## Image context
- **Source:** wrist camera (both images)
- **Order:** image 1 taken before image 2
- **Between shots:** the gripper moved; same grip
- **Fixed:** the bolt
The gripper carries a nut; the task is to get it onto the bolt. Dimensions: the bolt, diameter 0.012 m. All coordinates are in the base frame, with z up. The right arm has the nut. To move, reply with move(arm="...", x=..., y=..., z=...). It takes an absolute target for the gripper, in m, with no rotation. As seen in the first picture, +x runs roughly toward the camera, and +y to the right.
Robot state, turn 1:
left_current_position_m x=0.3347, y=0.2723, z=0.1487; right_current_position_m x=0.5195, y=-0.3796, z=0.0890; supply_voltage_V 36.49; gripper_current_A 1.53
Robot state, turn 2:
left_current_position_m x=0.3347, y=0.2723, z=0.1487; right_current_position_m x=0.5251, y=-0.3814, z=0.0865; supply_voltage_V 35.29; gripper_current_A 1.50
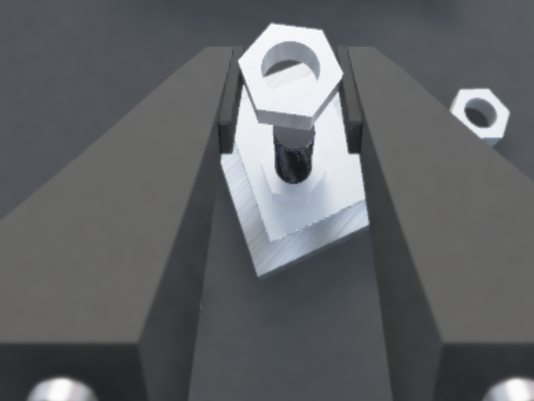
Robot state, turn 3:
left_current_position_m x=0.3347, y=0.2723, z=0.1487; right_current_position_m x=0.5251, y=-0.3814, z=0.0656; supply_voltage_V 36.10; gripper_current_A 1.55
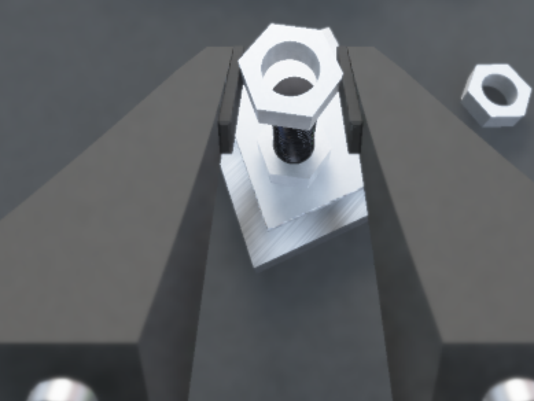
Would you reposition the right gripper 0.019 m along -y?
move(arm="right", x=0.5251, y=-0.4004, z=0.0656)
